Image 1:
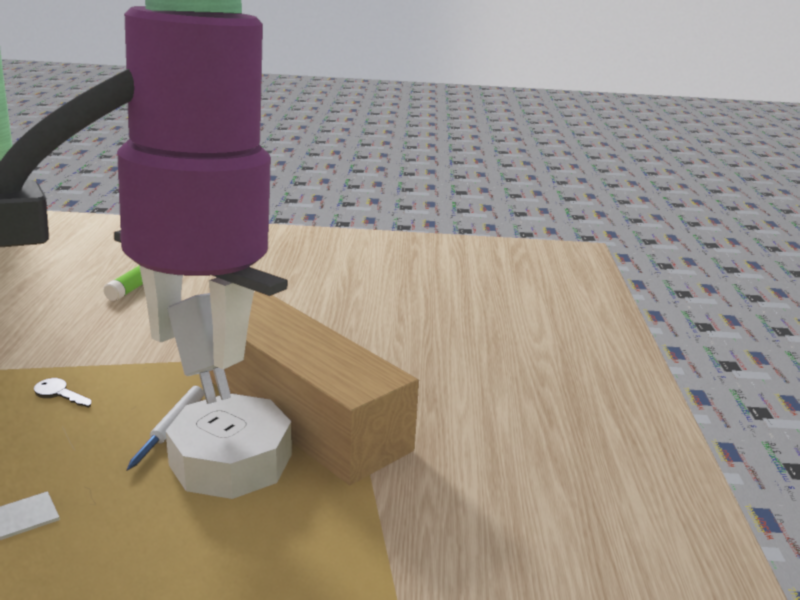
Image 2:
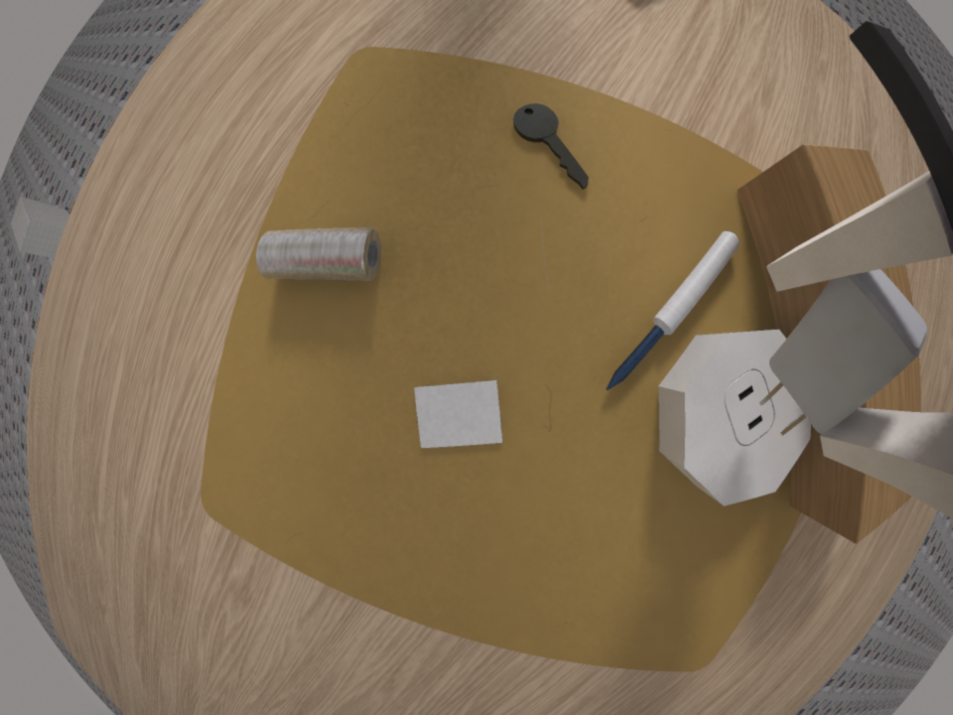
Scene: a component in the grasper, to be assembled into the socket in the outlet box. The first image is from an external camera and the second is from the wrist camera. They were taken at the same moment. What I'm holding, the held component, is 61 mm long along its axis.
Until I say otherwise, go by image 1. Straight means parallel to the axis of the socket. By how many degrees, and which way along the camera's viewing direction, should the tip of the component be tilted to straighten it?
33.0° away from the camera
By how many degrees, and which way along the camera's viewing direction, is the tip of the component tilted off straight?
33.0° toward the camera
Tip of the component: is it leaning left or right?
Right.
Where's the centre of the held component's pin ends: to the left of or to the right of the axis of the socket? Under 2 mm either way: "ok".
ok
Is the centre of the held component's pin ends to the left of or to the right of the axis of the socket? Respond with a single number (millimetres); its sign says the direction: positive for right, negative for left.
-0.5
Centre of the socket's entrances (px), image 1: (221, 423)
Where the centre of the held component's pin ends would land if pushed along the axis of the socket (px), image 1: (220, 424)
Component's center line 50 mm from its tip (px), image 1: (196, 317)
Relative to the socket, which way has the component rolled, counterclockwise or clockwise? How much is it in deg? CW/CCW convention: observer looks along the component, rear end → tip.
0.0 degrees
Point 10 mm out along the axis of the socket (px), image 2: (766, 411)
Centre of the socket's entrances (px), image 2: (750, 408)
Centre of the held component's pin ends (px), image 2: (775, 415)
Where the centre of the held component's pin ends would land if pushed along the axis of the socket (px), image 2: (749, 408)
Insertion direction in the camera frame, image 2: [0.06, -0.03, 1.00]
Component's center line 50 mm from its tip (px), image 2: (867, 324)
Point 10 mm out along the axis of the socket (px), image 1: (220, 409)
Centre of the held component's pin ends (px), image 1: (219, 401)
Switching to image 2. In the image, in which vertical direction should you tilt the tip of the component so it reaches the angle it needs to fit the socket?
Up
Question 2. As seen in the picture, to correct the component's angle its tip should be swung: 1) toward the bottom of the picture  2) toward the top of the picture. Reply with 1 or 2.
2
